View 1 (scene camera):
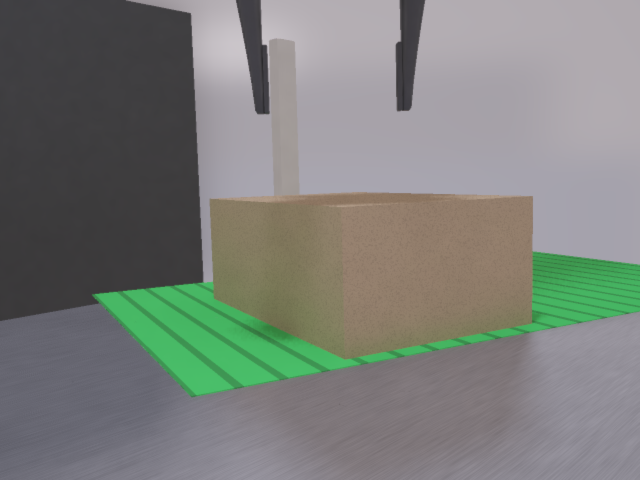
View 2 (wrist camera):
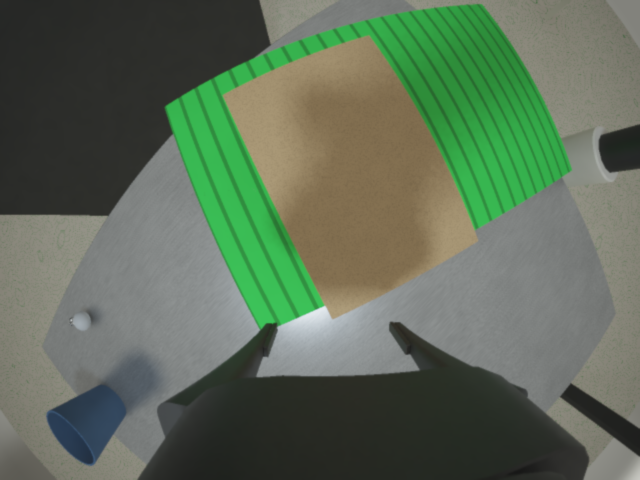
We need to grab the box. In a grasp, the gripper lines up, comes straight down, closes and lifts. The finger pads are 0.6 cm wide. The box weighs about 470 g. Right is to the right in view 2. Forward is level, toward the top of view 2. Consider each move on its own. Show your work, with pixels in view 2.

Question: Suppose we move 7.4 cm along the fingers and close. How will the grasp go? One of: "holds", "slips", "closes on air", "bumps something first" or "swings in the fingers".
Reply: Open fingertips: (289, 294) and (366, 294)
Their height above the table: 4.8 cm
Way in: clear.
The fingers overlap it by 2.8 cm from their tips.
They meet a corner or a slope.
That's too steep for friction to hold.
Answer: slips

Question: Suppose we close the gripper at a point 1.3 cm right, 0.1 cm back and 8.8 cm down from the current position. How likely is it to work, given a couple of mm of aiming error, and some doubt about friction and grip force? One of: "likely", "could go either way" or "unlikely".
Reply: Open fingertips: (306, 291) and (378, 291)
Their height above the table: 3.4 cm
Way in: clear.
The fingers overlap it by 4.1 cm from their tips.
They meet a corner or a slope.
That's too steep for friction to hold.
Answer: unlikely
